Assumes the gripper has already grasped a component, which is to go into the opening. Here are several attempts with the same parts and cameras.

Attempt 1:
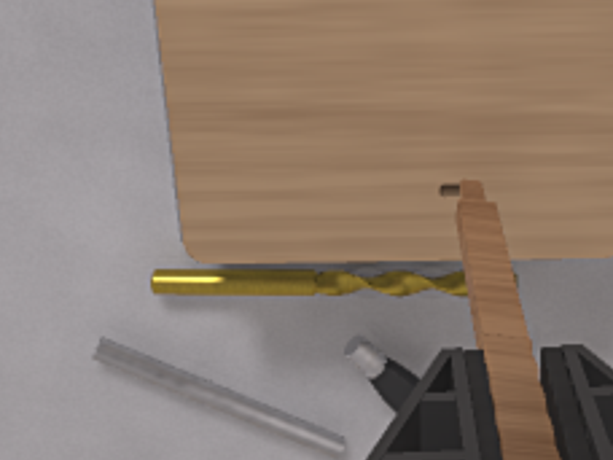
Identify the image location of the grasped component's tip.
[470, 185]

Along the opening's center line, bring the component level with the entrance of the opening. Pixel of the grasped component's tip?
[470, 184]

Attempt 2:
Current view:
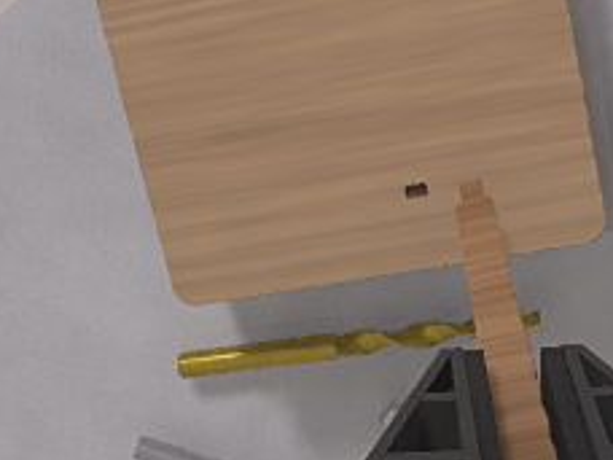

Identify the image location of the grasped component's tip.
[470, 185]

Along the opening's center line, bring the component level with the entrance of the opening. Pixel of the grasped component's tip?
[470, 183]

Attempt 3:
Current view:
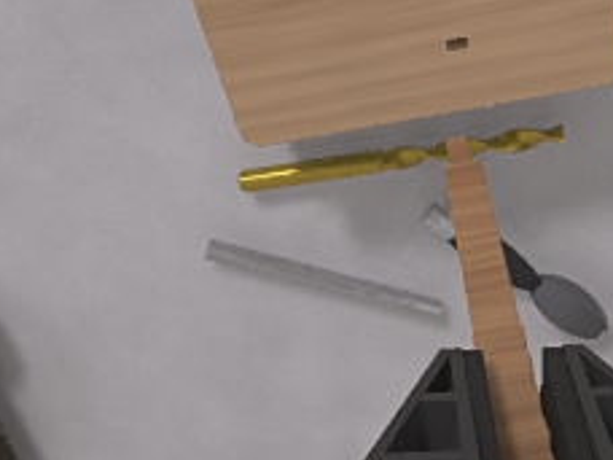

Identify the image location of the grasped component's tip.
[457, 142]

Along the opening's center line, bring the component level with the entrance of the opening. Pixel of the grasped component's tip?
[459, 61]

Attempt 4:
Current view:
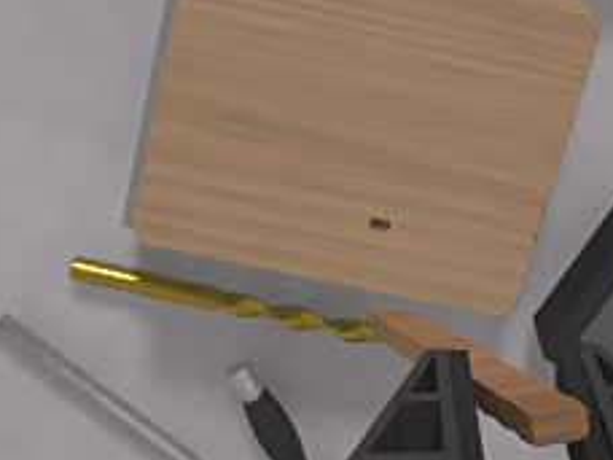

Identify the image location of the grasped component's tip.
[377, 313]

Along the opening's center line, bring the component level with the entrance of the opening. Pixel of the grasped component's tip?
[376, 230]

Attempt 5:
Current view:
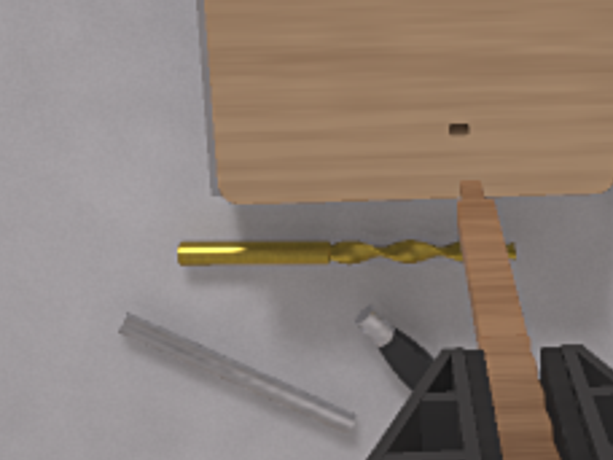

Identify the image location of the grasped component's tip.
[470, 185]

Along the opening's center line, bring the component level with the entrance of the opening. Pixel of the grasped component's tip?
[458, 129]

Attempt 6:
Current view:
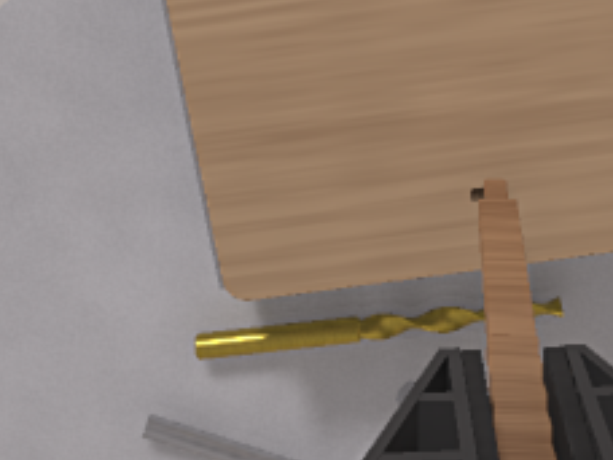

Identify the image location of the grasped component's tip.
[494, 184]

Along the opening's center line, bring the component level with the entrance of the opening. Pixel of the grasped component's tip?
[493, 180]

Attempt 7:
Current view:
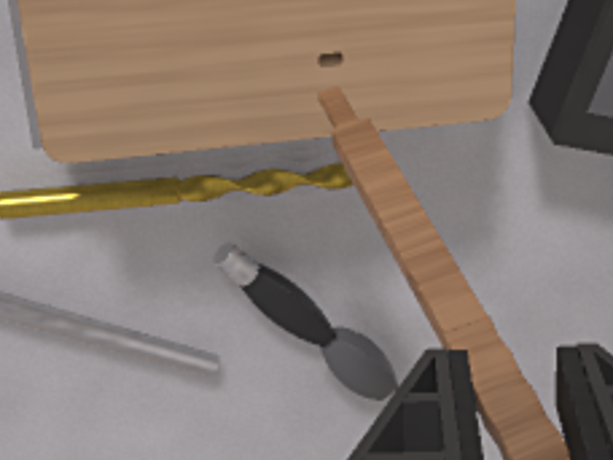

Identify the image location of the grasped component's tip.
[328, 93]

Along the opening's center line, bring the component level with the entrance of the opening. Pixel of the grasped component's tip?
[322, 73]

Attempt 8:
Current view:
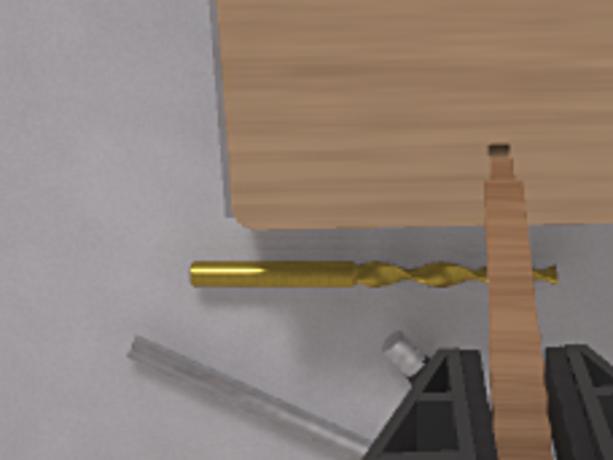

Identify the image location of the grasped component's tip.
[501, 162]

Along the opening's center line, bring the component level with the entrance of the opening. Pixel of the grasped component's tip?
[499, 150]
